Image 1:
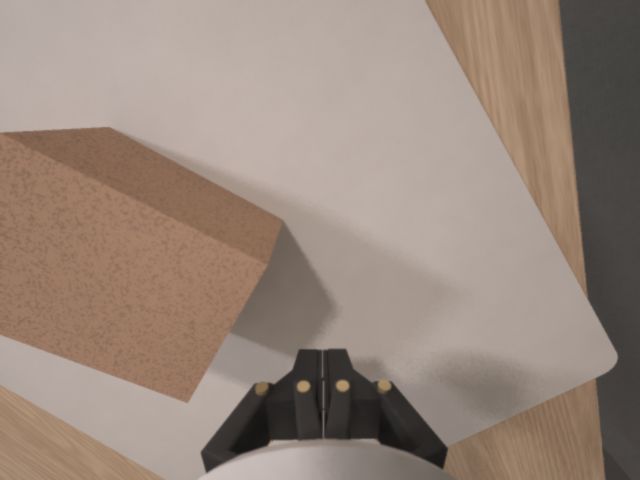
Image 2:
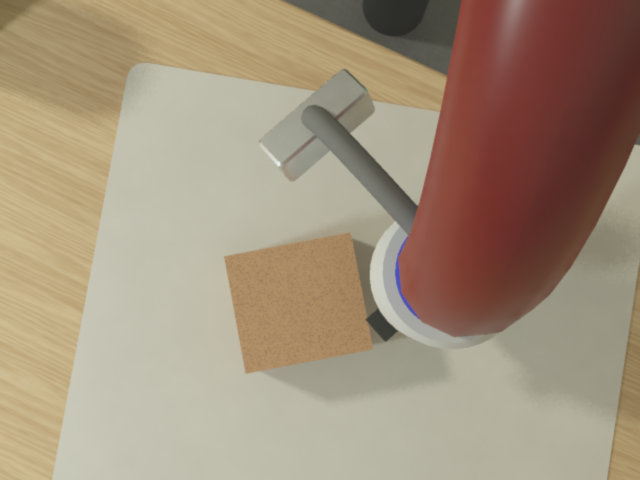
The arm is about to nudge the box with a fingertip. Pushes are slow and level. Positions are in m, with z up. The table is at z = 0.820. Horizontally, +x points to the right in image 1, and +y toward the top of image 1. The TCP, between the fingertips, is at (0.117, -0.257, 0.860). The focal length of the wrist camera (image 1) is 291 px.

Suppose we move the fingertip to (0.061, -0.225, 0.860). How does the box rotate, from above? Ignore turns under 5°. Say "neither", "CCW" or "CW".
neither

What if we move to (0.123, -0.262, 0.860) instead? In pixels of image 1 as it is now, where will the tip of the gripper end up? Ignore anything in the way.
(336, 376)
